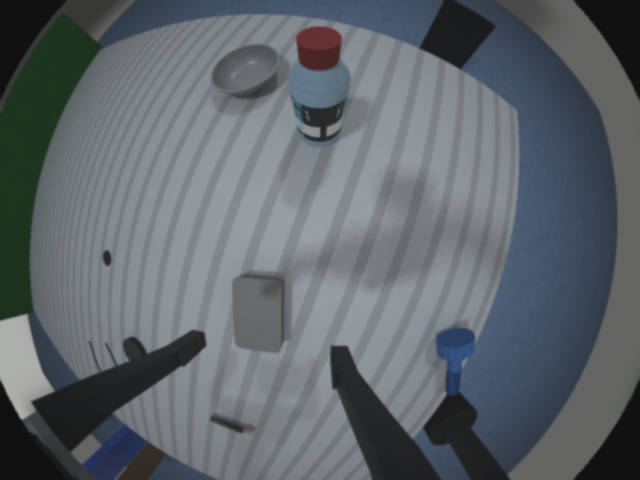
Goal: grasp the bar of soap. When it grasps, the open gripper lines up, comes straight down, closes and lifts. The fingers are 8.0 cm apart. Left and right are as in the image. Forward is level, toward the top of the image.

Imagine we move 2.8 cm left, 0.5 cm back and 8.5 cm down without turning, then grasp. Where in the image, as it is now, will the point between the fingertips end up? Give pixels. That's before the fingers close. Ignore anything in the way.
[258, 310]

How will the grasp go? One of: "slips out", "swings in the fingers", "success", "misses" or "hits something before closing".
success

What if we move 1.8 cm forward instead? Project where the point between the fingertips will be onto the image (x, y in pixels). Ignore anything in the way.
[261, 321]

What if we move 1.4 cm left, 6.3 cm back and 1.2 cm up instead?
[250, 426]

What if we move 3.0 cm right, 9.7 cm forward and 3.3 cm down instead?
[314, 195]

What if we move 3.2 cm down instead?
[274, 328]
